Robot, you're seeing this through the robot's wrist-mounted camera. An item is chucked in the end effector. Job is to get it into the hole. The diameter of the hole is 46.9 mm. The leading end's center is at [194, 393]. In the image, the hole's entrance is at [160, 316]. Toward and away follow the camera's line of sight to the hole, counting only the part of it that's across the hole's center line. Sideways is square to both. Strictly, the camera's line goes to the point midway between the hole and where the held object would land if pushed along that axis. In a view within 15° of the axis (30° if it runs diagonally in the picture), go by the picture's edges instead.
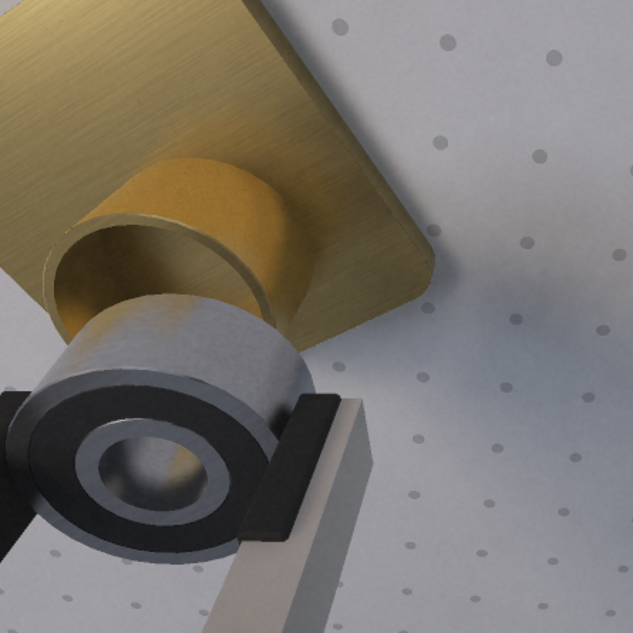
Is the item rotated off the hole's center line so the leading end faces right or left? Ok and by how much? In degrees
Left, 4 deg

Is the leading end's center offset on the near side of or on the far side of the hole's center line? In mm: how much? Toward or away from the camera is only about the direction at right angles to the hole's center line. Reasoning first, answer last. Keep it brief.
Leading end at [194, 393], hole at [160, 316]
Gap along the axis ≈ 28.6 mm
Pushed straight in, it lands at [247, 311]
Its miss has a component of 48.4 px to the near side
Scale that way ≈ 3.44 px/mm
Offset = 48.4 / 3.44 = 14.1 mm
So: Near side, 14.1 mm

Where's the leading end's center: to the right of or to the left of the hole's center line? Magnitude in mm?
Right, 14.6 mm

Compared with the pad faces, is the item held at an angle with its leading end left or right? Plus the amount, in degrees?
Left, 5 deg

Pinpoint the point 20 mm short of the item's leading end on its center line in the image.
[156, 470]

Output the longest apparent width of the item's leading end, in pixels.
253 px

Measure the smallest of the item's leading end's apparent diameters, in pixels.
180 px

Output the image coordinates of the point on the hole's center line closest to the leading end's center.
[93, 398]

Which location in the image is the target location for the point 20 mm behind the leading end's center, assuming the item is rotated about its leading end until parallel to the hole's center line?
[145, 470]
